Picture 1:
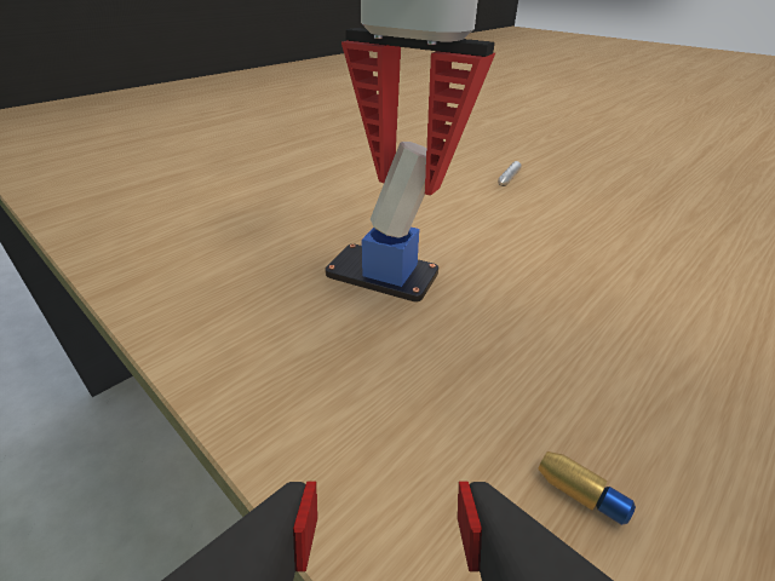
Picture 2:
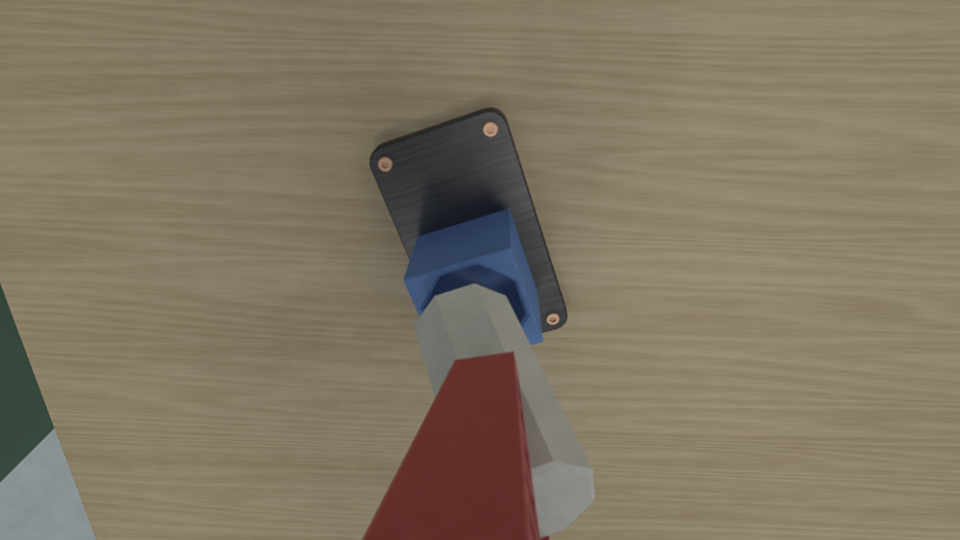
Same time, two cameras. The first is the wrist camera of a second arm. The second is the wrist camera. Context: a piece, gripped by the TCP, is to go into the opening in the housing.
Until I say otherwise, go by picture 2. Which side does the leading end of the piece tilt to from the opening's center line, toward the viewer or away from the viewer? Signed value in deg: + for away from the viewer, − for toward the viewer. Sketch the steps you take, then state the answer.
Leading end at (462, 321)
10 mm back along its center line: (471, 345)
If it were straight, that would be at (460, 340)
The difference has a component of 5.2 px away from the viewer
At about 3.09 px/mm, that's 5.2 / 3.09 = 1.7 mm
Its rear end leans asin(1.7 / 10) = 10° that way, so its leading end points toward the viewer
So: -10
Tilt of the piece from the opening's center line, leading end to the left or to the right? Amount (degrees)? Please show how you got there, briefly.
Leading end at (462, 321)
10 mm back along its center line: (471, 345)
If it were straight, that would be at (460, 340)
The difference has a component of 11.7 px to the right
At about 3.66 px/mm, that's 11.7 / 3.66 = 3.2 mm
Its rear end leans asin(3.2 / 10) = 19° that way, so its leading end points to the left
So: left, 19 degrees
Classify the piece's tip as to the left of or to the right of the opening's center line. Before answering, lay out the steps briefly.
Leading end at (462, 321), opening at (474, 312)
Gap along the axis ≈ 5.8 mm
Pushed straight in, it lands at (463, 311)
Its miss has a component of 11.0 px to the left
Scale that way ≈ 3.37 px/mm
Offset = 11.0 / 3.37 = 3.3 mm
So: left
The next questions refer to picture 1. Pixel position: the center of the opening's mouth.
(391, 233)
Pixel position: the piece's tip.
(388, 228)
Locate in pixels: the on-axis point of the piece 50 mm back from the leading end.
(414, 164)
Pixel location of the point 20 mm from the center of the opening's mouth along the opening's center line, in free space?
(391, 209)
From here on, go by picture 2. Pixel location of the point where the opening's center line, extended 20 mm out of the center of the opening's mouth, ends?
(471, 349)
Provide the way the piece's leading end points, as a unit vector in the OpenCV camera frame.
[-0.28, -0.58, 0.76]
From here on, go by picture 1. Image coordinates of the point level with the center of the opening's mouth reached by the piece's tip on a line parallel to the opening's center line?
(388, 235)
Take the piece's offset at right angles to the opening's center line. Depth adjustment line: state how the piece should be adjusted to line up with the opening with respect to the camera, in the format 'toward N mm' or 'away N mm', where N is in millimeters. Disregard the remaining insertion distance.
away 2.3 mm
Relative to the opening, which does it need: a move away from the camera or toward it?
away
